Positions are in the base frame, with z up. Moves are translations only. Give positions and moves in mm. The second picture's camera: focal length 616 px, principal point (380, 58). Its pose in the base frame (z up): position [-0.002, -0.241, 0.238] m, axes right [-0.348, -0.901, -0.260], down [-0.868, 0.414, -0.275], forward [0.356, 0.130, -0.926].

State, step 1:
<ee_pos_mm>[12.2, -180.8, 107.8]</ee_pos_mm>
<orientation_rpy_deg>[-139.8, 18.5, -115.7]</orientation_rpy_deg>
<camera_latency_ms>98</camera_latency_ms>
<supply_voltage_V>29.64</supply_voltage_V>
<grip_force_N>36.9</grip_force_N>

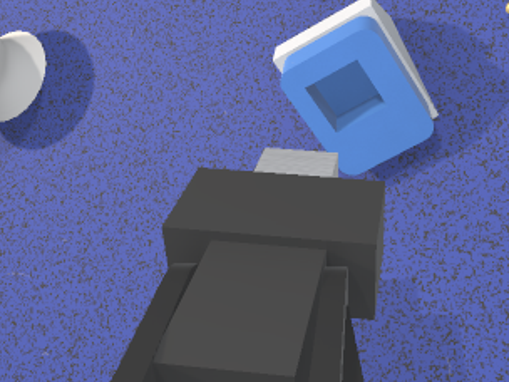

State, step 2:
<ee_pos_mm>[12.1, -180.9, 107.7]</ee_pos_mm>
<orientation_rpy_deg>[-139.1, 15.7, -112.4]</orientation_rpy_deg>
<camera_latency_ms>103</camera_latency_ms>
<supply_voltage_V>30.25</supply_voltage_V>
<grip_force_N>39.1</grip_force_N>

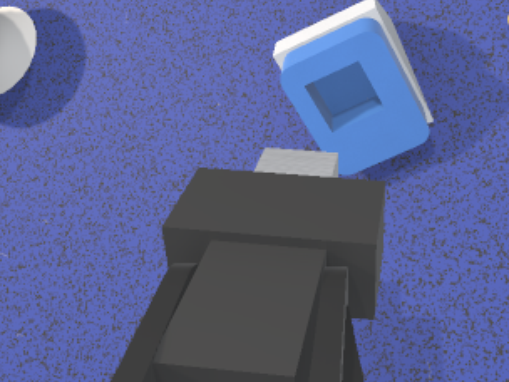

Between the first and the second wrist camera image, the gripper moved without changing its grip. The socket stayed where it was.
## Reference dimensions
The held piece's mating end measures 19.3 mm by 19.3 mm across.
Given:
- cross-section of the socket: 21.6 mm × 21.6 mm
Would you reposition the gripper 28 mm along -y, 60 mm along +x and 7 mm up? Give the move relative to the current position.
[60.0, -28.0, 7.0]
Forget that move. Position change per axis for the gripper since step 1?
[-0.1, -0.1, -0.1]
